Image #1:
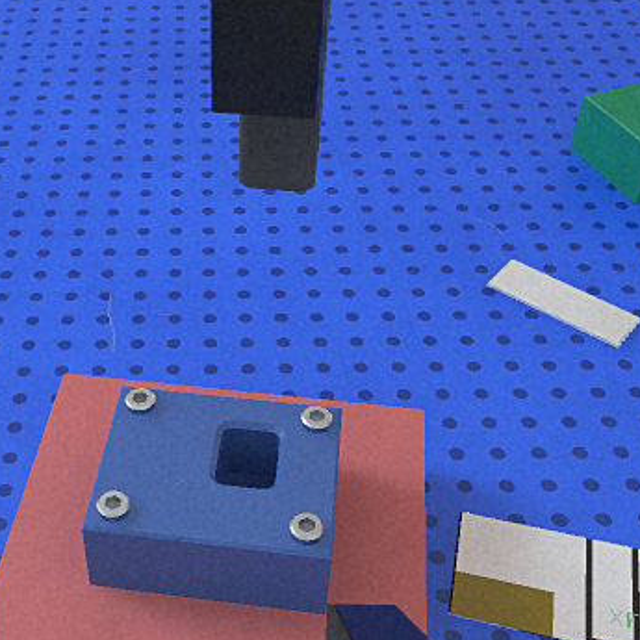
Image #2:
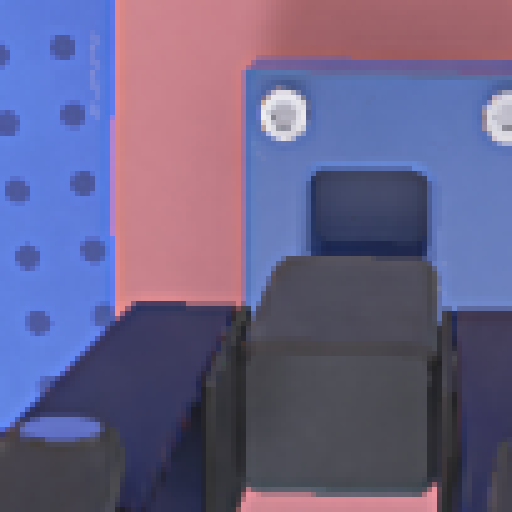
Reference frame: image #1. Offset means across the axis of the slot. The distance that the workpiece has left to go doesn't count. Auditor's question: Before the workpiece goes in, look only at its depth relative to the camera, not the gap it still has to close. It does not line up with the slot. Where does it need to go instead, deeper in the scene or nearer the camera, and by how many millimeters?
Deeper in the scene, 1.6 mm
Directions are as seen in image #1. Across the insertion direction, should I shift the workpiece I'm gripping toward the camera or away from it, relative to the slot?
I should shift it away from the camera.
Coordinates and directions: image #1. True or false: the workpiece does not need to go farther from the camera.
False
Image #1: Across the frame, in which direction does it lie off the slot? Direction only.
right
